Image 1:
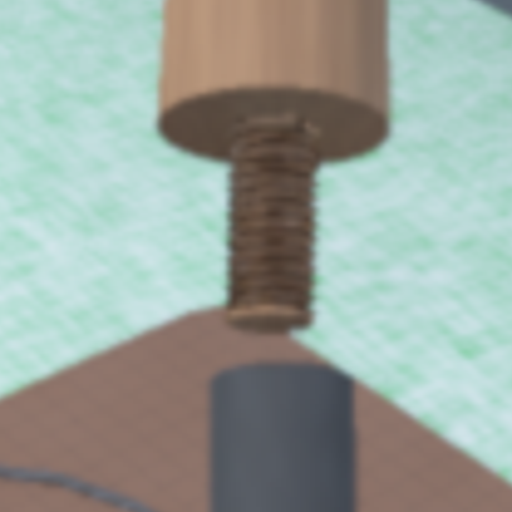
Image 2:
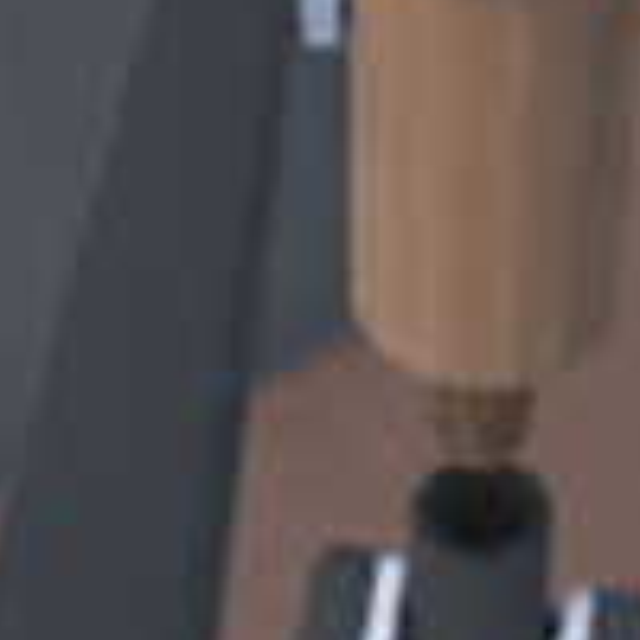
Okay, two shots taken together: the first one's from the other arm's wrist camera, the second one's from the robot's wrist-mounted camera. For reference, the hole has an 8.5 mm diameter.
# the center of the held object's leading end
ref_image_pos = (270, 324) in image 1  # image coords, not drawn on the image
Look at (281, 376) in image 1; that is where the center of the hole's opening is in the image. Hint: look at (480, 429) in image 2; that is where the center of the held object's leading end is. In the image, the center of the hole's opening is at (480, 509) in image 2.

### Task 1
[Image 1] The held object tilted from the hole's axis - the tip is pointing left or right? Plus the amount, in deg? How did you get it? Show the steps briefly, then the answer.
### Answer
Tip at (270, 324)
20 mm back along its center line: (274, 102)
If it were straight, that would be at (266, 103)
The difference has a component of 7.5 px right
At about 11.59 px/mm, that's 7.5 / 11.59 = 0.6 mm
Its tail end leans asin(0.6 / 20) = 2° that way, so its tip points left
=> left, 2 degrees
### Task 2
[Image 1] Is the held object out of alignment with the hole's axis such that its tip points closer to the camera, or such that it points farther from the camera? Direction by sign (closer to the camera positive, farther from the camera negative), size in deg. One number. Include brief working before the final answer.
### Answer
Tip at (270, 324)
20 mm back along its center line: (274, 102)
If it were straight, that would be at (266, 103)
The difference has a component of 0.9 px closer to the camera
At about 4.36 px/mm, that's 0.9 / 4.36 = 0.2 mm
Its tail end leans asin(0.2 / 20) = 1° that way, so its tip points farther from the camera
=> -1
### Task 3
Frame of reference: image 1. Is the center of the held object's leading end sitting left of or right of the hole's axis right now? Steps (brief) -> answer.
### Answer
Tip at (270, 324), hole at (281, 376)
Gap along the axis ≈ 5.4 mm
Pushed straight in, it lands at (271, 387)
Its miss has a component of 10.8 px left
Scale that way ≈ 12.26 px/mm
Offset = 10.8 / 12.26 = 0.9 mm
=> left
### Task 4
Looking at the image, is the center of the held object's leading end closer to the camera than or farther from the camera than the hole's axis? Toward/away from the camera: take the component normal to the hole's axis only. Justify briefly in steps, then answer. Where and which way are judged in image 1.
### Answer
Image 1: tip at (270, 324), hole at (281, 376)
Image 2: tip at (480, 429), hole at (480, 509)
Let g be the gap along the axis, d the offset away from image 1's camera, and s the offset to the right in image 1
s ≈ -0.9 mm
In image 1 it looks 4.4 mm out along the axis: 0.98 g - 0.21 d = 4.4
In image 2 it looks 6.5 mm out along the axis: 0.6 g + 0.78 d - 0.17 s = 6.5
Solving: g = 5.4 mm, d = 4.0 mm
=> farther
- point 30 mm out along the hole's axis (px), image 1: (276, 36)
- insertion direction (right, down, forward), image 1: [0.01, 1.00, -0.05]
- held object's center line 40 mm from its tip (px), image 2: (495, 56)
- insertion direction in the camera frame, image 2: [0.04, 0.84, 0.54]
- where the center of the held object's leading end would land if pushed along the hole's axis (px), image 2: (480, 470)
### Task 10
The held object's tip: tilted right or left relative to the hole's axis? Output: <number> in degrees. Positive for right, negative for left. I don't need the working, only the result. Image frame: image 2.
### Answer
-2
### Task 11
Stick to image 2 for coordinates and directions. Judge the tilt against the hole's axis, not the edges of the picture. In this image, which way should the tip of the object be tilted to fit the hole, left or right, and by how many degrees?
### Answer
Right, 2 degrees
